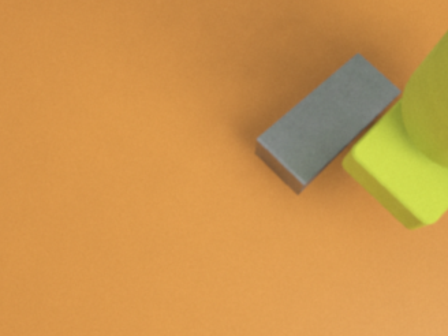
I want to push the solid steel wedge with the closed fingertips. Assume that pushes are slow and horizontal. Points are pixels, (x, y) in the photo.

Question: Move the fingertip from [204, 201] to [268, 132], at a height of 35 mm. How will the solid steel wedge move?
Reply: It slides, and turns clockwise by about 10° (seen from above).
